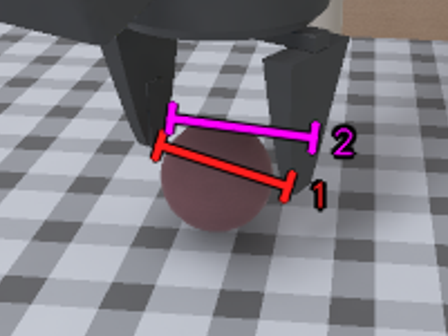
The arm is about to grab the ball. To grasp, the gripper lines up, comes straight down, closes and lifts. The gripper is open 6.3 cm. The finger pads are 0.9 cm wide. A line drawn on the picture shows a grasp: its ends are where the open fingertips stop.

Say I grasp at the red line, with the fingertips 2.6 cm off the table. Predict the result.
It's held firmly, and lifts cleanly.
